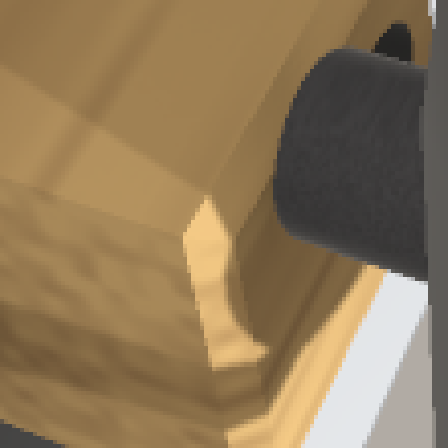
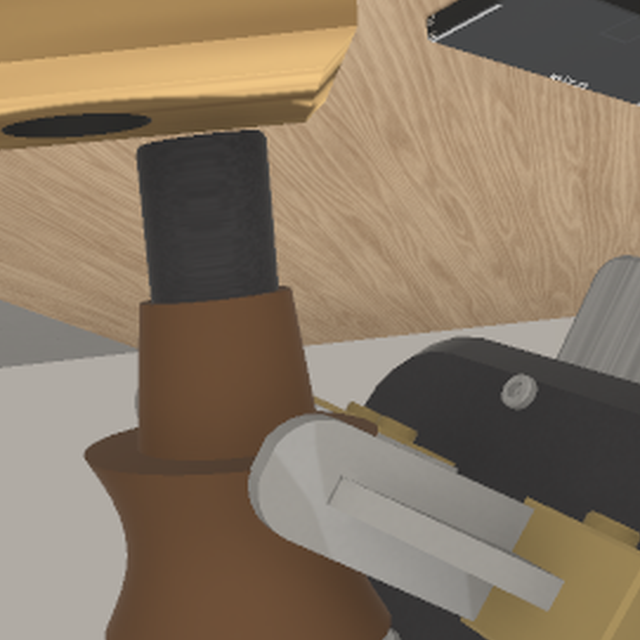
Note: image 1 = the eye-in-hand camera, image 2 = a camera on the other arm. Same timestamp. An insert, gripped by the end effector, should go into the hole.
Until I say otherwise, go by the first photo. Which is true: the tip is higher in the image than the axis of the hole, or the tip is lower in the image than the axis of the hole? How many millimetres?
3 mm lower

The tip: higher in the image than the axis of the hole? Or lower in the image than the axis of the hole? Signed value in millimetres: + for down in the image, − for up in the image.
3

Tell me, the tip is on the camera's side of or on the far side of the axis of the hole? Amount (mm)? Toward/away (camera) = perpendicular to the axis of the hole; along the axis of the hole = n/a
15 mm to the camera's side

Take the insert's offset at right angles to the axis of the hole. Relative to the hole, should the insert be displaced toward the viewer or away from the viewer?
Away from the viewer

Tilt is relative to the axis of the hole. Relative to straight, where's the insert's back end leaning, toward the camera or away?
It's leaning toward the camera.

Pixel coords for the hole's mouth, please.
[378, 115]

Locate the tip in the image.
[317, 140]

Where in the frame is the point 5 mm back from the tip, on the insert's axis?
[383, 160]

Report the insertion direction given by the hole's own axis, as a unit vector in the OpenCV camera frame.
[-0.88, -0.20, 0.43]

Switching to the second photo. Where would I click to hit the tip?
[200, 139]

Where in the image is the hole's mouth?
[76, 126]

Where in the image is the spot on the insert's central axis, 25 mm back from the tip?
[221, 374]

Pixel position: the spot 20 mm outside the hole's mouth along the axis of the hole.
[91, 333]

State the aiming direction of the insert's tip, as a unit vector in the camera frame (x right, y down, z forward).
[-0.11, -0.98, -0.17]

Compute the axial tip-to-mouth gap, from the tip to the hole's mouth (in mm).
1

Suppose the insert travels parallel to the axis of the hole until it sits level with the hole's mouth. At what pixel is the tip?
[199, 129]

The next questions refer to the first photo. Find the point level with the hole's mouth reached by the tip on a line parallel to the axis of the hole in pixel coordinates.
[304, 136]
